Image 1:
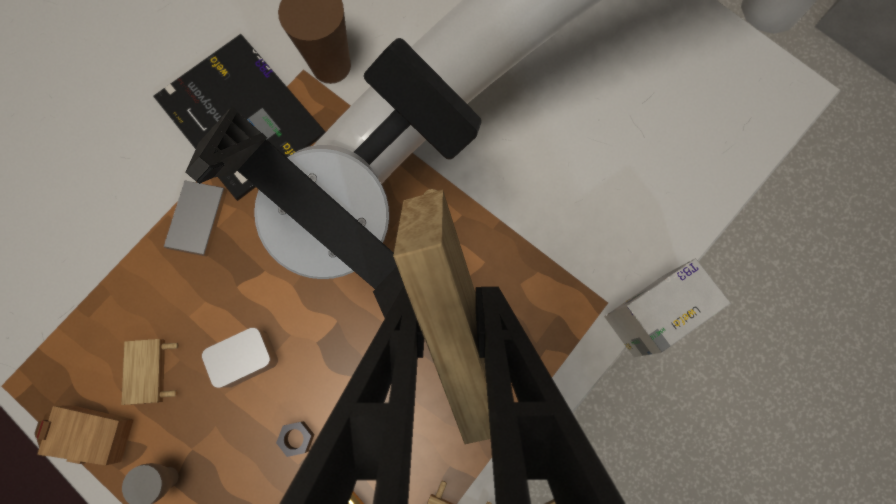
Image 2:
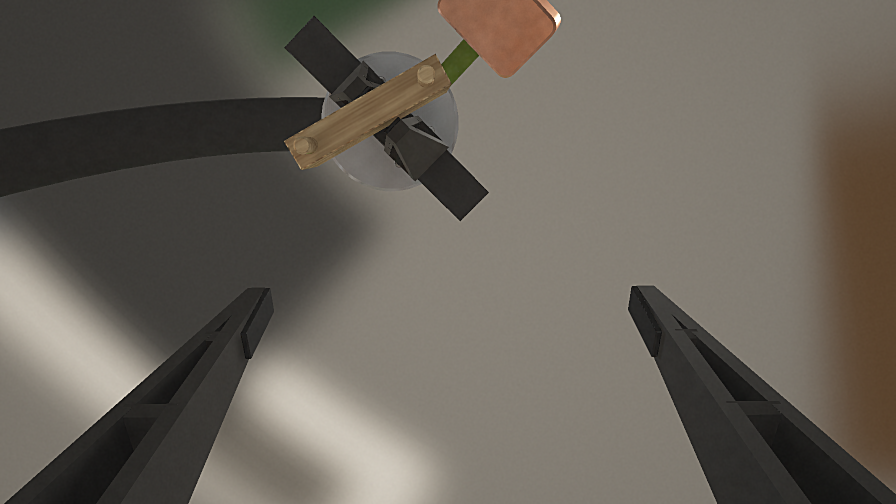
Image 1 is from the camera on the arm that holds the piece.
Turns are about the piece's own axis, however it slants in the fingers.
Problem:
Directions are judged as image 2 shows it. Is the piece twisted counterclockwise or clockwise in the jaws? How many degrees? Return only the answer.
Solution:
Clockwise, 16°

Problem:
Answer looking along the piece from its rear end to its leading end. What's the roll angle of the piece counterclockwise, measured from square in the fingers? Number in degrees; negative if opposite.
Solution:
16

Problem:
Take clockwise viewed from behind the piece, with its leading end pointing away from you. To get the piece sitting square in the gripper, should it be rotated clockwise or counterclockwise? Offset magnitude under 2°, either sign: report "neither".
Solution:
Clockwise

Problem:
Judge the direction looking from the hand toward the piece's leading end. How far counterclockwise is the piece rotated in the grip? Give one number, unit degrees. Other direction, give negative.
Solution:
16
